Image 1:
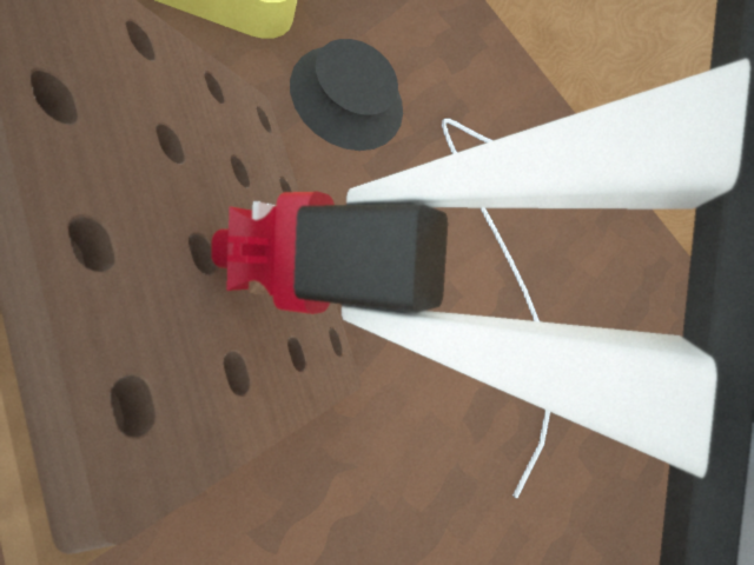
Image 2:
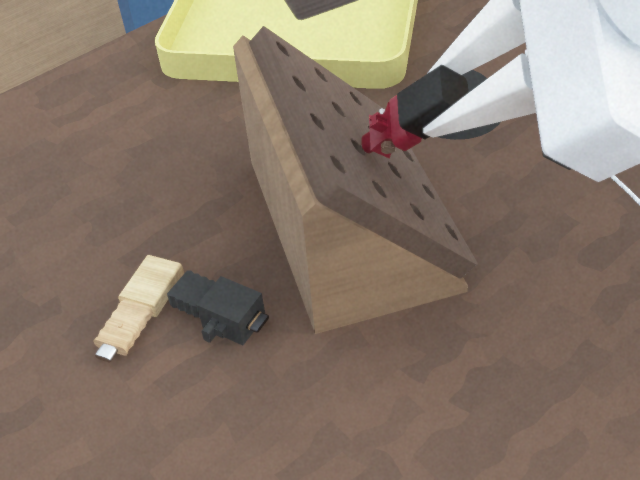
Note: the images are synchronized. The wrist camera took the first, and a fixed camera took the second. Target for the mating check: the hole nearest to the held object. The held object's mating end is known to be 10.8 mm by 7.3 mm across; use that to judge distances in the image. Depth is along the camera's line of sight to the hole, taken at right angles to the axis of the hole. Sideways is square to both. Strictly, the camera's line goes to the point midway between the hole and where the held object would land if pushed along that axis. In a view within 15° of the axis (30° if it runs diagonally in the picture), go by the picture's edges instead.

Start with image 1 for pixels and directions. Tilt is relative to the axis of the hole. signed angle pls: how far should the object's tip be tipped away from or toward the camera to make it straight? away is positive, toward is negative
-16°
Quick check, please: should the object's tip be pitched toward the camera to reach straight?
Yes
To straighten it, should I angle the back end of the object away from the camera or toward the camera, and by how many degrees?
Away from the camera, 16 degrees
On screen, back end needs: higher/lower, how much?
Higher, 20°
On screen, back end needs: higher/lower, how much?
Higher, 20°
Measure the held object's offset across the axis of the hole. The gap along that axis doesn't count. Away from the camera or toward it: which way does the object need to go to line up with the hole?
toward
